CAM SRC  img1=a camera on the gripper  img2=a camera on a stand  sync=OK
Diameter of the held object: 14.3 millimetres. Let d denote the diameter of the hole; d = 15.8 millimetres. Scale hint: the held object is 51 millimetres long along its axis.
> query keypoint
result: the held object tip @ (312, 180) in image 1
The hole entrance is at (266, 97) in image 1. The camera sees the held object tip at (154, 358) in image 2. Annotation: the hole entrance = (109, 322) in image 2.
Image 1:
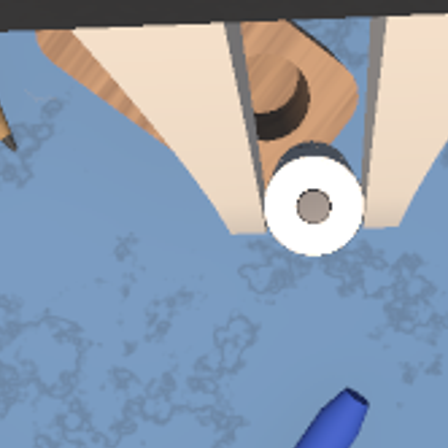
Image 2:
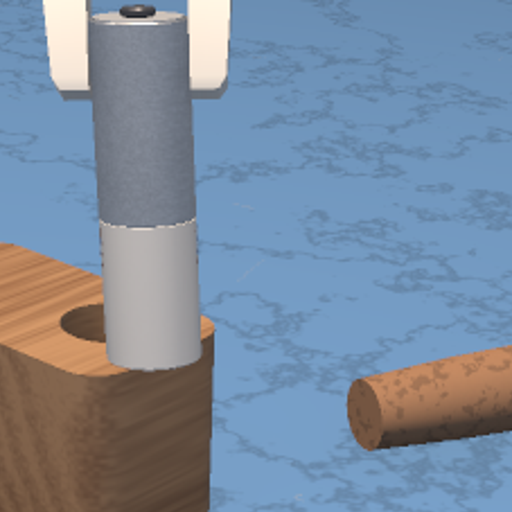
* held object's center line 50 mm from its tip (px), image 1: (313, 206)
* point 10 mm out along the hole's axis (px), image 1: (268, 105)
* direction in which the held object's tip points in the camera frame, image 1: [-0.03, -0.08, 1.00]
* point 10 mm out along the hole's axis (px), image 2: (109, 263)
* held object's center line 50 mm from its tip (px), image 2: (138, 16)
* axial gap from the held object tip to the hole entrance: 1.1 mm
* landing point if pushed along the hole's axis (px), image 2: (154, 364)
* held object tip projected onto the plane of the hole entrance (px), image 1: (312, 179)

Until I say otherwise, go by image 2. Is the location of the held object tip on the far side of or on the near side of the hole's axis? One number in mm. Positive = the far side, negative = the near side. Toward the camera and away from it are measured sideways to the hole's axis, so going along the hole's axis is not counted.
-15.7

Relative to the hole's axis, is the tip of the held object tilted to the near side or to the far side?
near side

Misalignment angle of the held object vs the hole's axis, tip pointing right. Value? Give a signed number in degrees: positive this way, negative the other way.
3

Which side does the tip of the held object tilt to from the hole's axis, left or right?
right

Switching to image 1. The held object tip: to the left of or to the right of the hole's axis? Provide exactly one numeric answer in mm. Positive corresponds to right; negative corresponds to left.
8.2
